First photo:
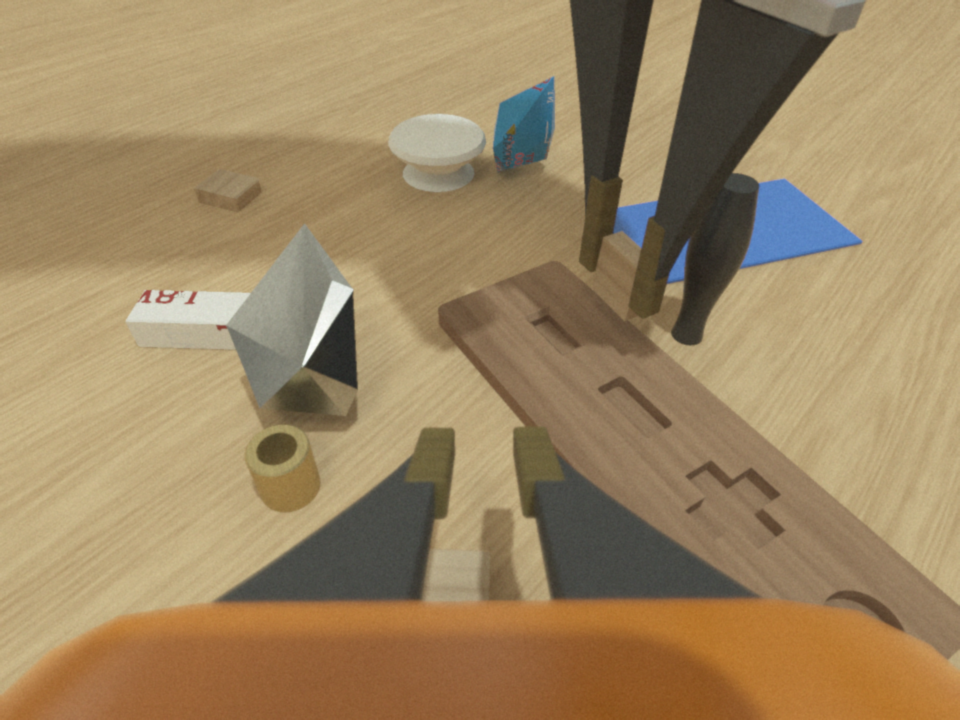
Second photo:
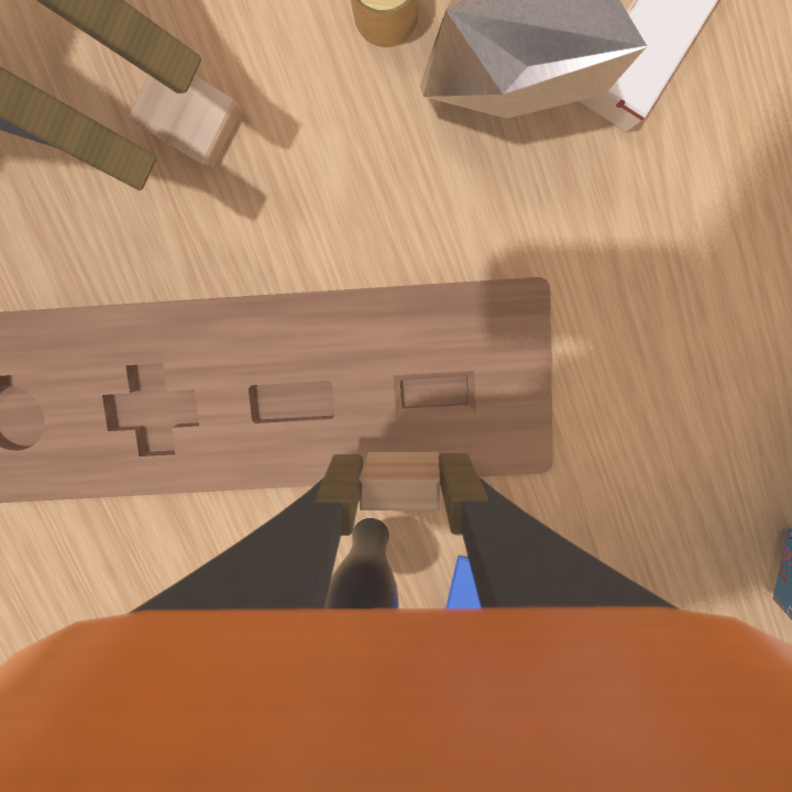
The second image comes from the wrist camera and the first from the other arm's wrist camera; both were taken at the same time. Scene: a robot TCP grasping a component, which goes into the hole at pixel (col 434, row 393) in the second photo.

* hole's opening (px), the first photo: (555, 329)
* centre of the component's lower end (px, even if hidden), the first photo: (616, 302)
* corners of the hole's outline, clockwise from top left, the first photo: (530, 318), (549, 310), (582, 341), (563, 350)
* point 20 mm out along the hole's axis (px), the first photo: (561, 289)
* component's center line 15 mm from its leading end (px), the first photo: (624, 271)
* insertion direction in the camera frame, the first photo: [-0.01, 0.69, 0.72]
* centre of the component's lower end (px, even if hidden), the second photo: (403, 464)
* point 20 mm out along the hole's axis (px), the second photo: (438, 406)
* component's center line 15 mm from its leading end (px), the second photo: (401, 482)
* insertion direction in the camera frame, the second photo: [0.02, -0.17, 0.98]
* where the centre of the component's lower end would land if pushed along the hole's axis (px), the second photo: (403, 452)
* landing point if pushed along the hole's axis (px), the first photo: (610, 329)
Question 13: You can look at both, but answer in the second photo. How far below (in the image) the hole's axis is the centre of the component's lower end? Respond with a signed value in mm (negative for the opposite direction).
+18.7
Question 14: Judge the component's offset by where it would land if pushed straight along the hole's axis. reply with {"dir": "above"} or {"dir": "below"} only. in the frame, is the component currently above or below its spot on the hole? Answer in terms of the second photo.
{"dir": "below"}
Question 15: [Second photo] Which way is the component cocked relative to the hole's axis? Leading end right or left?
right
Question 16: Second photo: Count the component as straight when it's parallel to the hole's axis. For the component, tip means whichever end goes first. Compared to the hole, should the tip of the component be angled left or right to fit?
Left.
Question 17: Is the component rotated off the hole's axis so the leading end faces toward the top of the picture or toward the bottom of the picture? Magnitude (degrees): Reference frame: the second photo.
1 degree up
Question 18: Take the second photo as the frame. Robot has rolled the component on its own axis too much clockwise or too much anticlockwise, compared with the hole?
clockwise
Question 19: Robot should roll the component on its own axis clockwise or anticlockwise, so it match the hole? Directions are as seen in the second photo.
anticlockwise
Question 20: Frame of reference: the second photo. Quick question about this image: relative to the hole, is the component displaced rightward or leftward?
It's displaced leftward.
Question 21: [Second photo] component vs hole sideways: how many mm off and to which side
9.6 mm, left
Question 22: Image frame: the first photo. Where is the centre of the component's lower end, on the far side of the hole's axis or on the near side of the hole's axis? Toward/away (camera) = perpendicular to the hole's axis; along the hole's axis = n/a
far side
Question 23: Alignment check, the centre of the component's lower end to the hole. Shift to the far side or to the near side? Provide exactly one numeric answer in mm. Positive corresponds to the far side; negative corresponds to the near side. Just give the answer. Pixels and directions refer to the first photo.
-5.4
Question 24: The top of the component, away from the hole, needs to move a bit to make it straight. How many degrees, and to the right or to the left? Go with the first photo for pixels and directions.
2° to the left
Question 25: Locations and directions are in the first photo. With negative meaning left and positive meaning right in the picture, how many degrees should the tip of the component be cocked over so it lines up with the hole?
2°
